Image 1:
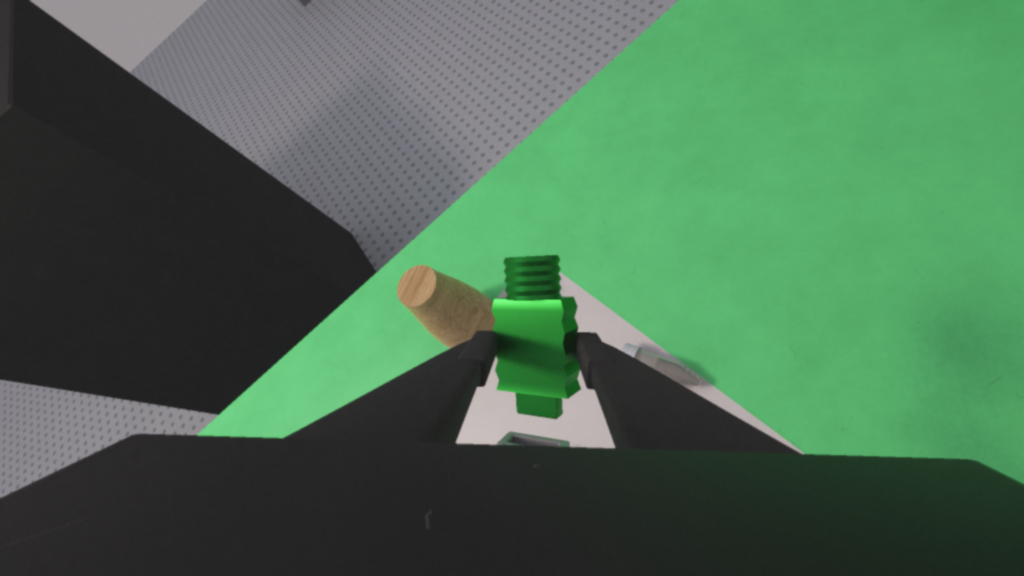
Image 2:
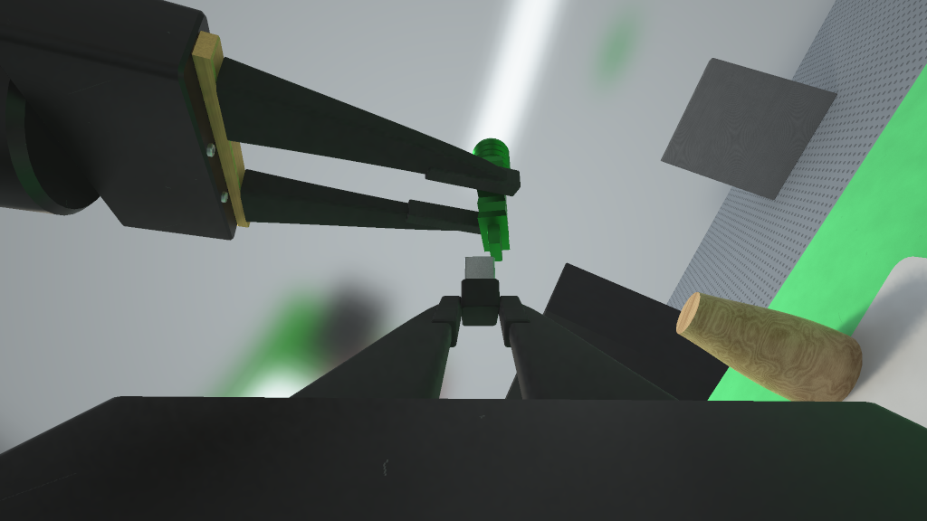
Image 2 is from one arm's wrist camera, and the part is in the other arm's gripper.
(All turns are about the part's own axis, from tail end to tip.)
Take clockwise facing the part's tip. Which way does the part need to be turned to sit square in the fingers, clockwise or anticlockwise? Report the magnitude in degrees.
clockwise, 28°
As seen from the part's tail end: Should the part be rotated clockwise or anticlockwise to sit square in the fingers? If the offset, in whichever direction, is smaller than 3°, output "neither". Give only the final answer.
anticlockwise
